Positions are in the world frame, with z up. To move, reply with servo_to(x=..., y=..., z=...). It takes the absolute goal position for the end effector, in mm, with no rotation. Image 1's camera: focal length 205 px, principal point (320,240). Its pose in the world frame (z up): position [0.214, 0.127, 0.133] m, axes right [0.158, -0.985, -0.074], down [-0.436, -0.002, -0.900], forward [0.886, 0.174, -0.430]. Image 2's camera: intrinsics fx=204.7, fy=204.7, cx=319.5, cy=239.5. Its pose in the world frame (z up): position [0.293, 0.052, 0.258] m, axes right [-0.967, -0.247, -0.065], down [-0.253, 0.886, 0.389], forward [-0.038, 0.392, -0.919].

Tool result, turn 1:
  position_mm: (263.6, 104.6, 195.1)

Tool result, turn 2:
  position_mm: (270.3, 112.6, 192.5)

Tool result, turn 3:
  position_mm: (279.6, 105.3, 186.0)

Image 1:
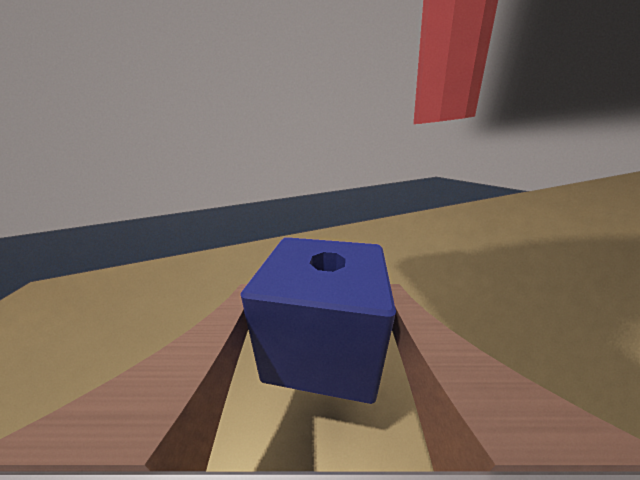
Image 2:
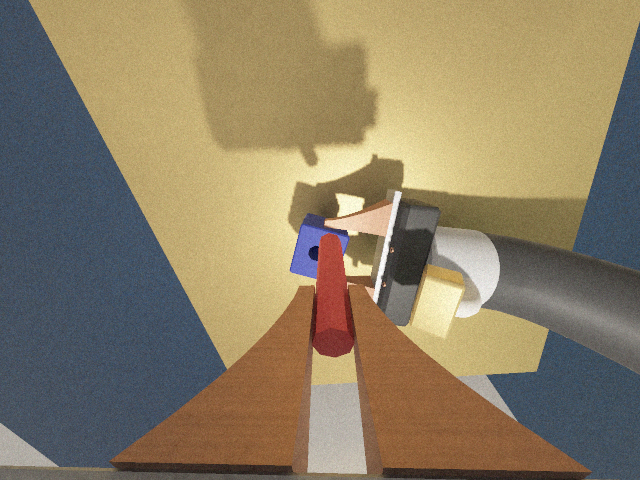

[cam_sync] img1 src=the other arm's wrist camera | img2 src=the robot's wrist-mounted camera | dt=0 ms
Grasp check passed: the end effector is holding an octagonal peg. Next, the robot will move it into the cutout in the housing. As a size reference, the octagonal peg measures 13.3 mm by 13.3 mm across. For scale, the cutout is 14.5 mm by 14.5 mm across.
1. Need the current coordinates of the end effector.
(279.6, 105.3, 186.0)

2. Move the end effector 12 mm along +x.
servo_to(x=291.6, y=105.3, z=186.0)

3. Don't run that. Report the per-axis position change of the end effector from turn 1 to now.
(16.0, 0.7, -9.1)

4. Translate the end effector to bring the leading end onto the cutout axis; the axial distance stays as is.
servo_to(x=284.1, y=135.9, z=188.3)
